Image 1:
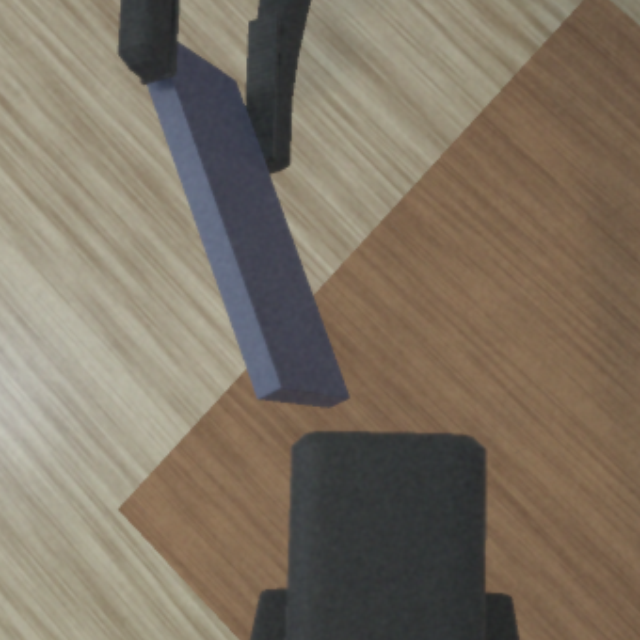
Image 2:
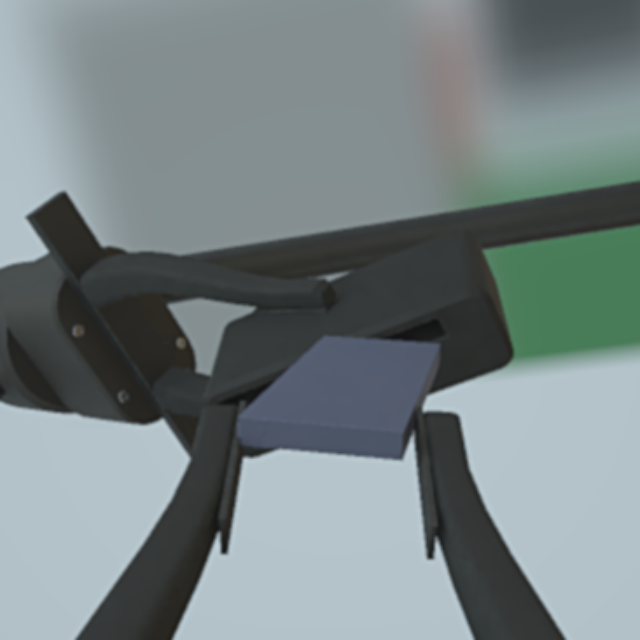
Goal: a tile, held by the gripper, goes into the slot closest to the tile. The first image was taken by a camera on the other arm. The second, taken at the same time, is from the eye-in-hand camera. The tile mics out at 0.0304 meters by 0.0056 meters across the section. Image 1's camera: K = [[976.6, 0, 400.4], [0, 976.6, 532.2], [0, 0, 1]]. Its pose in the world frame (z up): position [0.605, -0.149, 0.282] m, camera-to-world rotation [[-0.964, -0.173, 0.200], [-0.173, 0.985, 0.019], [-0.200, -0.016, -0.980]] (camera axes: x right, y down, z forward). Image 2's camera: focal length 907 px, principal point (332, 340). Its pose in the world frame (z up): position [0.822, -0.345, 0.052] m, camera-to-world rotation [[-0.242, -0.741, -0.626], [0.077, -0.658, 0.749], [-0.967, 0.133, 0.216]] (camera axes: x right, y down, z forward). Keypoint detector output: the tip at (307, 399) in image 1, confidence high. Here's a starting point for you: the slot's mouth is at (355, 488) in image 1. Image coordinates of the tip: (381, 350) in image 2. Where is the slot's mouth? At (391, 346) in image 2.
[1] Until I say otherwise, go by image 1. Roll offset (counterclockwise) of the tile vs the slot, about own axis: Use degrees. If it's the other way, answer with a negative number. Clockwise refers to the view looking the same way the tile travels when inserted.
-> -25
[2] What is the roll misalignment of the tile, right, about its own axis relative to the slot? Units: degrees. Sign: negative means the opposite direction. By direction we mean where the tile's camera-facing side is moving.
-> -25
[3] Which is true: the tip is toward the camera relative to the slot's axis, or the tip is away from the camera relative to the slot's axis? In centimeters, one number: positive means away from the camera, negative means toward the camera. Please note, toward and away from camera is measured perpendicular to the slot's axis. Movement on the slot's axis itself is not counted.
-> 0.2
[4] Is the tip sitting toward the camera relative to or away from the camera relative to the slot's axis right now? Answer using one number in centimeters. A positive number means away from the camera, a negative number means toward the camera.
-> 0.2
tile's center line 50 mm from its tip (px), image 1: (227, 175)
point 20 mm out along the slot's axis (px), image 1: (358, 390)
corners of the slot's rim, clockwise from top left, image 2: (337, 357), (438, 318), (446, 336), (346, 374)
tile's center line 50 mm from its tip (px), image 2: (346, 400)
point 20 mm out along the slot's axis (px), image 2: (392, 385)
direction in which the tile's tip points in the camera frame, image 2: [0.20, -0.20, 0.96]
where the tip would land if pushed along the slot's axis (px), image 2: (380, 316)
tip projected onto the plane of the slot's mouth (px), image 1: (304, 488)
